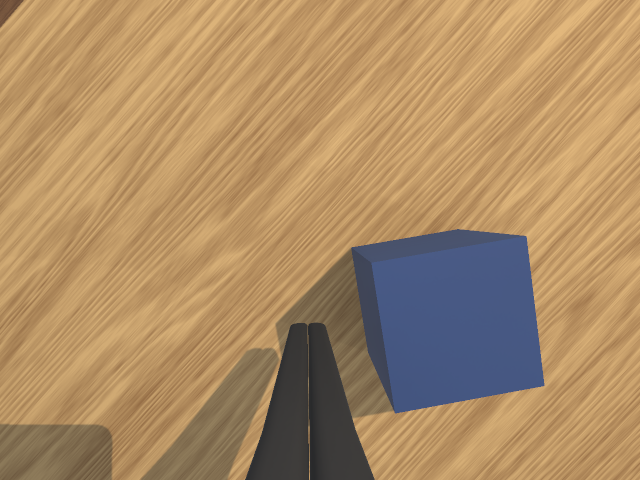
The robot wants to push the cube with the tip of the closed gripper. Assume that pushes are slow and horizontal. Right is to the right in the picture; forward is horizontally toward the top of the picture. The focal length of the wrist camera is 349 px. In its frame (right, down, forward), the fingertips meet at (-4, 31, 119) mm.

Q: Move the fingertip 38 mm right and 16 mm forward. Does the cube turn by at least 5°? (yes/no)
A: yes

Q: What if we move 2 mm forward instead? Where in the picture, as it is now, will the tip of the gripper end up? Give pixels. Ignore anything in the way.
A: (307, 323)
